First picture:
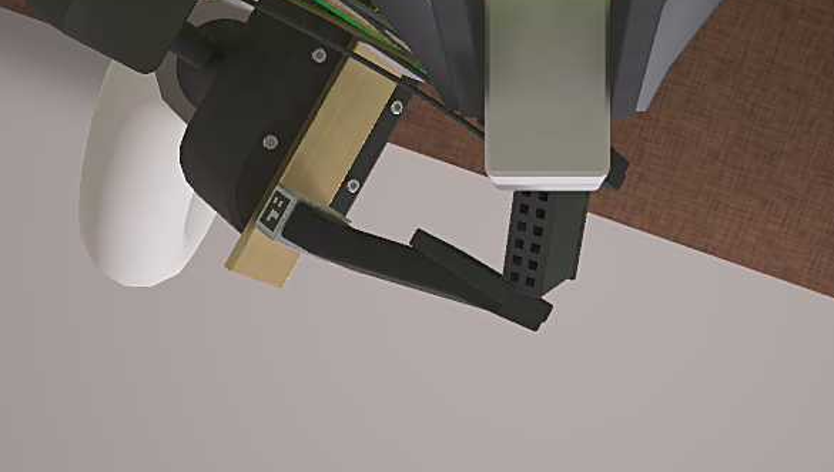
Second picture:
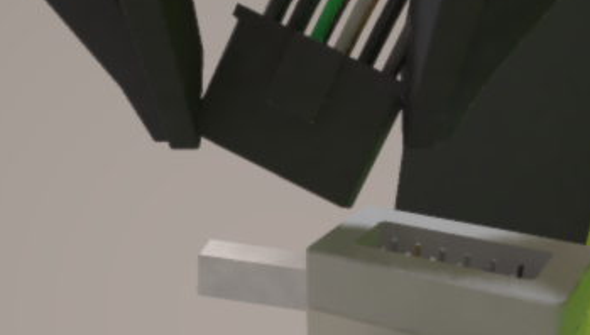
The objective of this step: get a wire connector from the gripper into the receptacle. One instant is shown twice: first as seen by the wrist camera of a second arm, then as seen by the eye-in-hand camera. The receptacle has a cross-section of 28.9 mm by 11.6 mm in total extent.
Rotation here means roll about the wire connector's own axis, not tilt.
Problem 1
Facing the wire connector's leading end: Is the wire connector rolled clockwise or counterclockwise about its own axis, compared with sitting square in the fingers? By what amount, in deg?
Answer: Counterclockwise, 12 deg
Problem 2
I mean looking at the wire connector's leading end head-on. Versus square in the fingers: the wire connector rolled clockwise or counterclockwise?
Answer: Counterclockwise
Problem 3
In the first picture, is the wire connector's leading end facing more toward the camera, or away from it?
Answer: Toward
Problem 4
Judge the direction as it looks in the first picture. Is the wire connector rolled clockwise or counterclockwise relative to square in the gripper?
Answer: Counterclockwise
